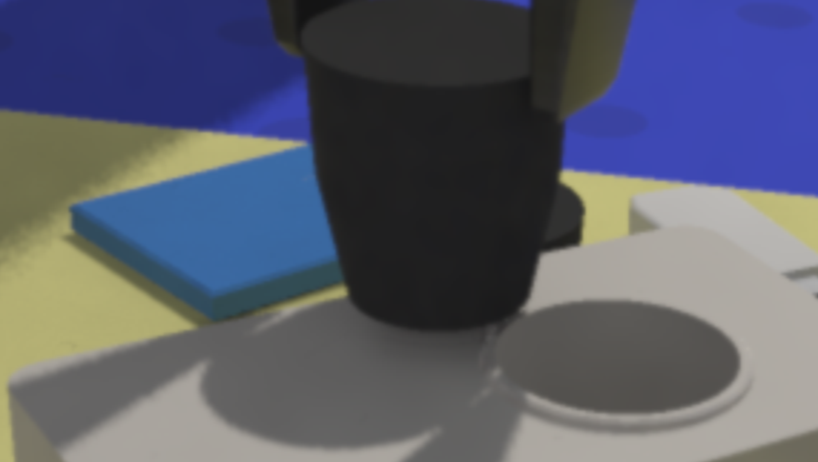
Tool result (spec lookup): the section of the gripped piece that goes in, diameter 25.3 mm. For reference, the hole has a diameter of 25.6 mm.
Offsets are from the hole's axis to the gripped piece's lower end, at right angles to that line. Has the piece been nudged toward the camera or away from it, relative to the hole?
Away from it
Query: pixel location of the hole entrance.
[618, 354]
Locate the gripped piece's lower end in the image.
[439, 289]
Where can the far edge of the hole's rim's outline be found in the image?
[616, 299]
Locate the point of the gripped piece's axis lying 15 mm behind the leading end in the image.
[439, 159]
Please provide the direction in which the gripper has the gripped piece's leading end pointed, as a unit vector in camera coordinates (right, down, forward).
[-0.08, 0.88, 0.47]
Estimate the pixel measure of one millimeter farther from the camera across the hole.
4.5
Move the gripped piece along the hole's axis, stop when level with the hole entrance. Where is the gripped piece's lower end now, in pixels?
[439, 303]
